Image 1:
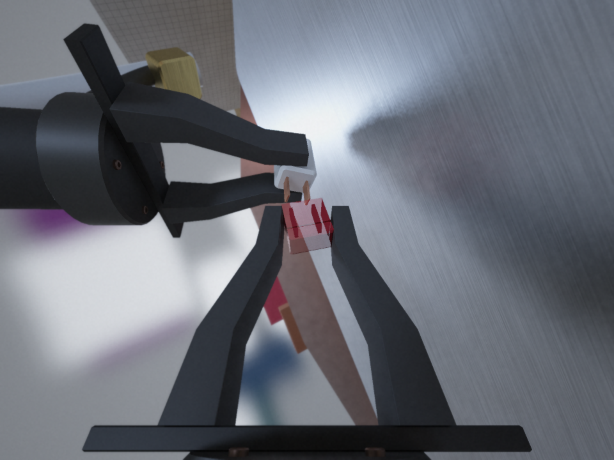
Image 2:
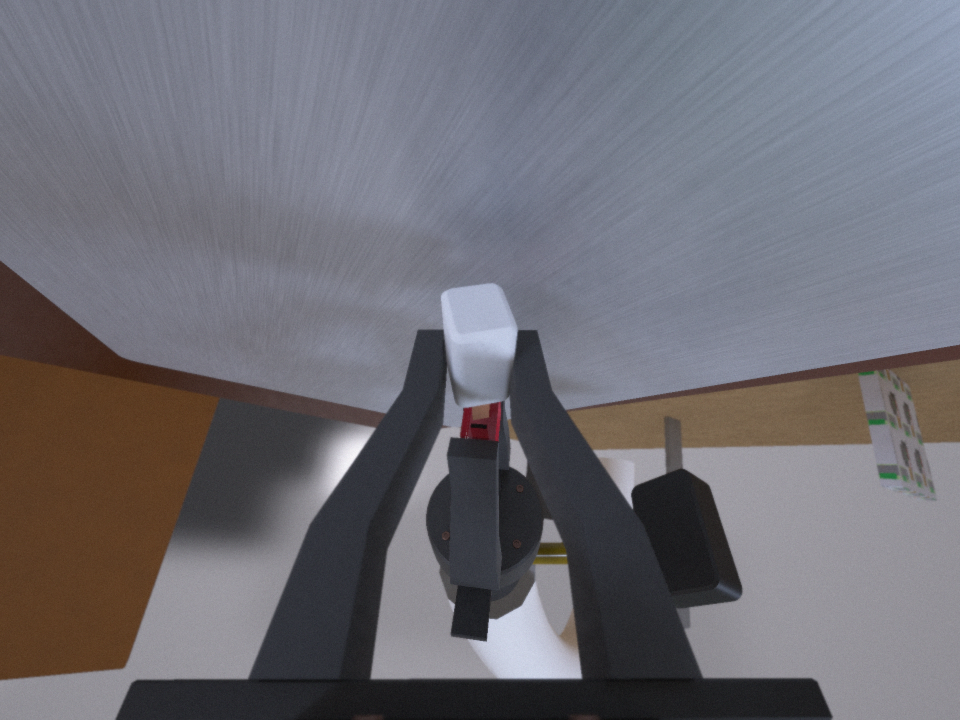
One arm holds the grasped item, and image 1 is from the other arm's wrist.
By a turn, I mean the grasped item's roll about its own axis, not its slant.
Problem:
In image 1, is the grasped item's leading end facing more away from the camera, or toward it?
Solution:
toward
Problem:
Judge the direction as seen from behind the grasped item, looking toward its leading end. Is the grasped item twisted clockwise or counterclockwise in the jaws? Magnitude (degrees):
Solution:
12° counterclockwise
